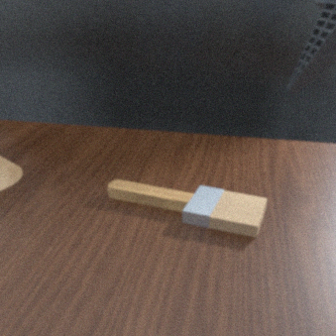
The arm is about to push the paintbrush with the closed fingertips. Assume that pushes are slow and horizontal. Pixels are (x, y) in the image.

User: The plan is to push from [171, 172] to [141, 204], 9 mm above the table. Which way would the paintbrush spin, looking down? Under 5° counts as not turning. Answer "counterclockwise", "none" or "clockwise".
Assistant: counterclockwise
